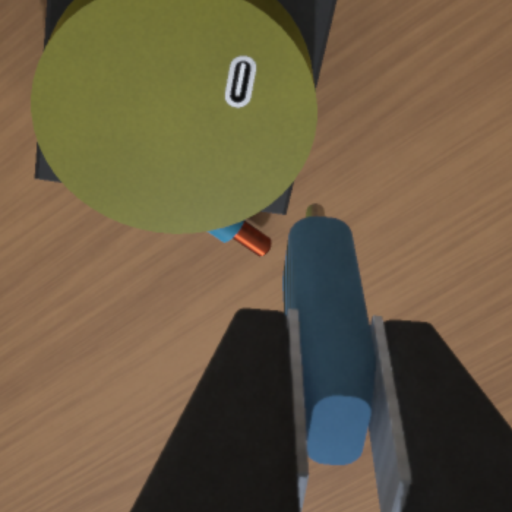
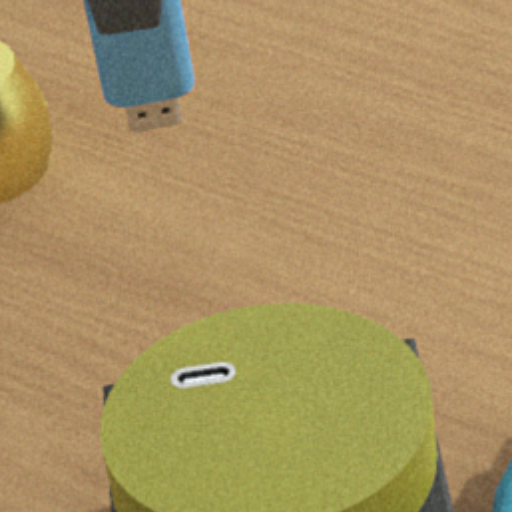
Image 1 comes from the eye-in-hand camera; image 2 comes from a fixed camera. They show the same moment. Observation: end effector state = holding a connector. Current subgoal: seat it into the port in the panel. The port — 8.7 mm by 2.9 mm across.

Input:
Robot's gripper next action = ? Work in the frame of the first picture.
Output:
Roll the connector 4 deg clockwise, as seen from its rear end. Shift the connector 10.1 mm to the left and 1.5 mm toward the viewer. Then slide it straight in.
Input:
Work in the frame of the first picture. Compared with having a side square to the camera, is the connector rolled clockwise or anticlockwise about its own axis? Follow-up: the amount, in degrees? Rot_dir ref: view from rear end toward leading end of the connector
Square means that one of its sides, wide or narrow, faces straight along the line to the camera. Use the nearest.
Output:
13 deg clockwise
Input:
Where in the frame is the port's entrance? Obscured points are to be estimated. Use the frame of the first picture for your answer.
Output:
[240, 81]
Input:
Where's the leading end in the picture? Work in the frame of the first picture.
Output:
[312, 227]
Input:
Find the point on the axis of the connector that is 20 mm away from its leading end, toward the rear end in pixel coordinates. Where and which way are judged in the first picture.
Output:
[324, 323]
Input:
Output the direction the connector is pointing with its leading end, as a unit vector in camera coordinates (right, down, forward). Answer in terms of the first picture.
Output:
[0.01, -0.47, 0.88]
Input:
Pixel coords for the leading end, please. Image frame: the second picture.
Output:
[156, 125]
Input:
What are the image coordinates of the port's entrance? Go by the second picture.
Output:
[203, 375]
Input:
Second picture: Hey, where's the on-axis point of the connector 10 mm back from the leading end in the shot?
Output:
[145, 72]
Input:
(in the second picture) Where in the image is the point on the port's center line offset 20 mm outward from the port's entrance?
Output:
[187, 282]
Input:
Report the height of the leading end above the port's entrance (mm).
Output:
44.0
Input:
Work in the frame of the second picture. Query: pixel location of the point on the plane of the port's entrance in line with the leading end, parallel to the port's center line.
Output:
[193, 336]
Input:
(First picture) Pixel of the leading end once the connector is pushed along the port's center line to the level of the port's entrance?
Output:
[296, 86]
